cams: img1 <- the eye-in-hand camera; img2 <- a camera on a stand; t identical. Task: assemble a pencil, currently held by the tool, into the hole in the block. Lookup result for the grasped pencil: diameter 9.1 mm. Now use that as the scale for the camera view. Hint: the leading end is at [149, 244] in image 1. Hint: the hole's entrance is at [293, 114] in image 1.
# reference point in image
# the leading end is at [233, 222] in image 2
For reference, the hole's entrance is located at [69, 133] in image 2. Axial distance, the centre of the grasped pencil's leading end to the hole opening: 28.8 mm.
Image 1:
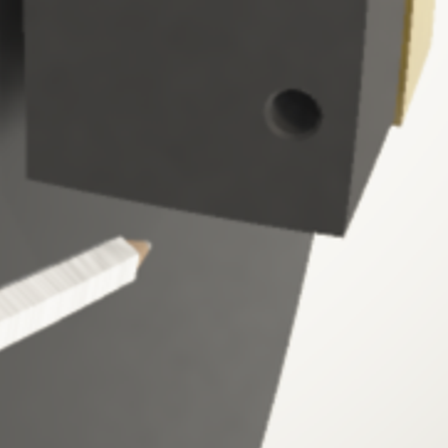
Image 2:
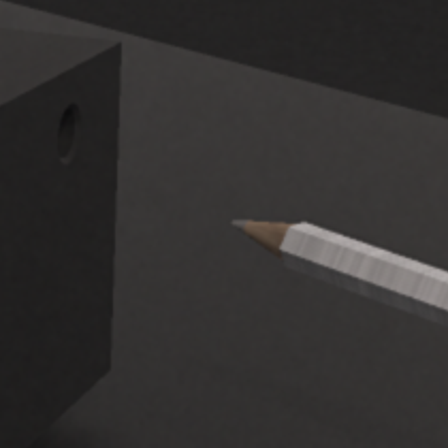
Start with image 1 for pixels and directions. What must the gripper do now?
Swing the pencil's tail end 11° right and 19° away from the camera, pivoting on its leading end. Move the pencil 10.2 mm right and 20.4 mm towards the camera. Then slide it straight in.
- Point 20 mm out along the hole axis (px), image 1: [262, 168]
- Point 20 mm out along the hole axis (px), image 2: [168, 146]
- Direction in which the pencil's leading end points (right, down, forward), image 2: [-0.72, -0.20, 0.66]
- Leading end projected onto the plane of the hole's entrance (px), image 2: [95, 202]
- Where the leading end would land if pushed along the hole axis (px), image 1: [203, 164]
